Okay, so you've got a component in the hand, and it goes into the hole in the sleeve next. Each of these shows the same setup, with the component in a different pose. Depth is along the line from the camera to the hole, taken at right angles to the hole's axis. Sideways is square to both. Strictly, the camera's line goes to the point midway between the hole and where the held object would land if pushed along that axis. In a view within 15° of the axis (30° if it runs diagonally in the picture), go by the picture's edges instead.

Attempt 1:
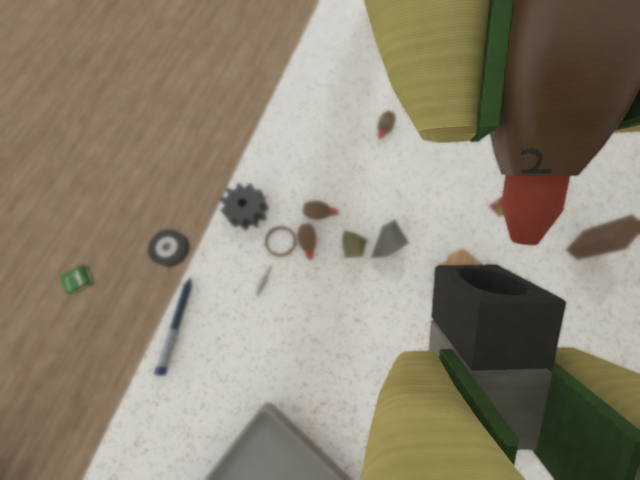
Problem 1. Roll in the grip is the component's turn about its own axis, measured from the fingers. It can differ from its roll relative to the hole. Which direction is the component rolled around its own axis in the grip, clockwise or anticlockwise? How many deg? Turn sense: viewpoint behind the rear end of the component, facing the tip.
0 deg

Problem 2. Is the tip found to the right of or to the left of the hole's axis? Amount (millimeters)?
Right, 3.7 mm

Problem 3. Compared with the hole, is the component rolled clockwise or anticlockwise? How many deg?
Clockwise, 23 deg

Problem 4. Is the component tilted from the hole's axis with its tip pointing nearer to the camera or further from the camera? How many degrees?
0 deg

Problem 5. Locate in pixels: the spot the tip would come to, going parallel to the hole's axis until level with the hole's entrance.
[517, 280]

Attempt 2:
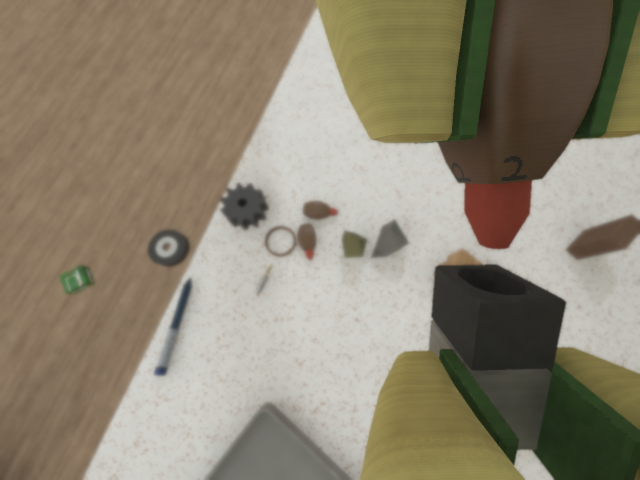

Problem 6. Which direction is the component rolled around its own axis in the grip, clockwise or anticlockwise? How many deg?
0 deg

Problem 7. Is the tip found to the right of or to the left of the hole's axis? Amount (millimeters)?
Left, 0.2 mm

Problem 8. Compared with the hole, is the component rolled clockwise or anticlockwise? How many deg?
Anticlockwise, 2 deg

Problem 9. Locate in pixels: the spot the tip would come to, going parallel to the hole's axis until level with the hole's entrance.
[488, 279]

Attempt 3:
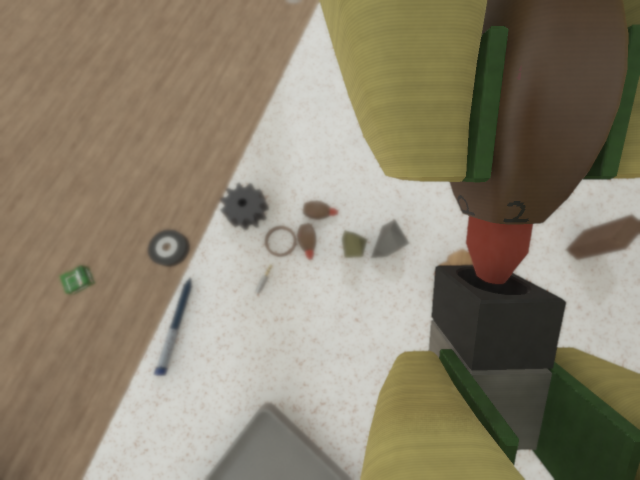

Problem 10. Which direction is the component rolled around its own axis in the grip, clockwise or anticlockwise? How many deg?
0 deg

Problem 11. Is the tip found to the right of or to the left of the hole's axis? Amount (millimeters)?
0.0 mm

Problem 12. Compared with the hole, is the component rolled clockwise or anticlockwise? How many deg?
0 deg

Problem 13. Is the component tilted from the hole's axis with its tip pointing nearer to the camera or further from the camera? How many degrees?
0 deg

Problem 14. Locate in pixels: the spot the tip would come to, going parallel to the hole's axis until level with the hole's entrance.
[490, 279]

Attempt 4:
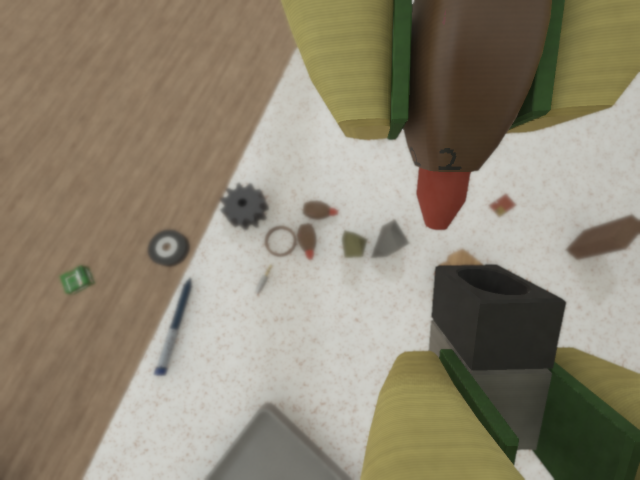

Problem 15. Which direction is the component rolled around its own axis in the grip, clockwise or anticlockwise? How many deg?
Anticlockwise, 9 deg

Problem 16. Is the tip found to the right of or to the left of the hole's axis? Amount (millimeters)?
Left, 9.3 mm

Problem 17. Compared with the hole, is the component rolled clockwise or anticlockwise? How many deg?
Clockwise, 2 deg

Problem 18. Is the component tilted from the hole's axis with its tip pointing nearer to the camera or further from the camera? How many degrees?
Further, 5 deg

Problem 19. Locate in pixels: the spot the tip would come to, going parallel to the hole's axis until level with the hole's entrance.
[432, 268]

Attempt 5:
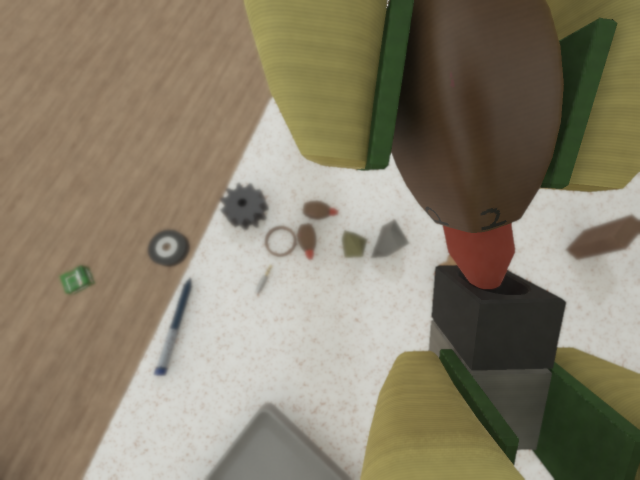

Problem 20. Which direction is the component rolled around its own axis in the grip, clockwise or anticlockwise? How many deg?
Anticlockwise, 8 deg

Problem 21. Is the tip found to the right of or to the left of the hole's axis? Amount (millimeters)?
Left, 0.8 mm

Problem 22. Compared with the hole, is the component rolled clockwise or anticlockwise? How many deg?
Anticlockwise, 8 deg

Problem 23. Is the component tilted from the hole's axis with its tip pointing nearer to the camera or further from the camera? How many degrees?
Further, 9 deg

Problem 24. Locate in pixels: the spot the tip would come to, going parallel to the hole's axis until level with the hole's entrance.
[483, 286]

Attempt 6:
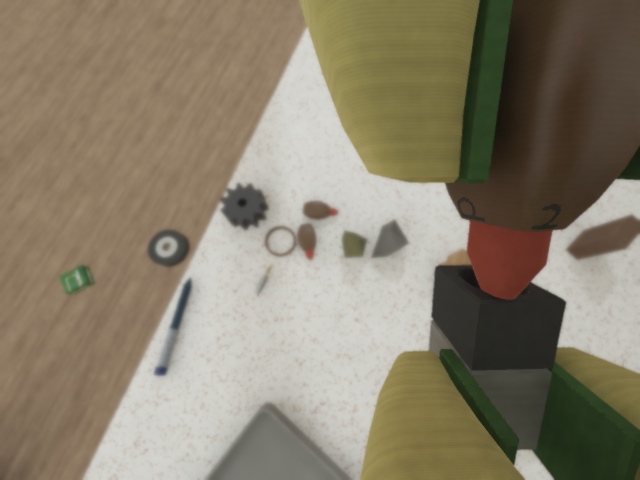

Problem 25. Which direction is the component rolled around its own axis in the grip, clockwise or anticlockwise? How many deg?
Anticlockwise, 14 deg

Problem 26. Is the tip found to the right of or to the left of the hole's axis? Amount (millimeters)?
Right, 1.2 mm

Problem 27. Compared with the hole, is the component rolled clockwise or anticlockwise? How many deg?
Anticlockwise, 14 deg

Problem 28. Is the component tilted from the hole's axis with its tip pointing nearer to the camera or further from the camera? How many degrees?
0 deg

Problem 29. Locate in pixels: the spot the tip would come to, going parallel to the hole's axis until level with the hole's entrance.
[497, 295]

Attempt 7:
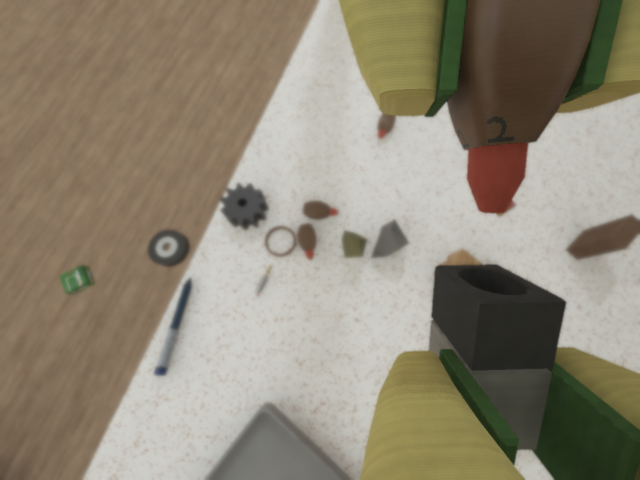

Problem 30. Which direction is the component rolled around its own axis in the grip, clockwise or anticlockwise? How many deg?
0 deg

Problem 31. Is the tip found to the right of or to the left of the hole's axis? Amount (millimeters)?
Left, 1.1 mm

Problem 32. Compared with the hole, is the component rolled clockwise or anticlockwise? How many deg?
Clockwise, 13 deg

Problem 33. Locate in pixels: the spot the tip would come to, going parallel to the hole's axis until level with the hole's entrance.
[483, 273]
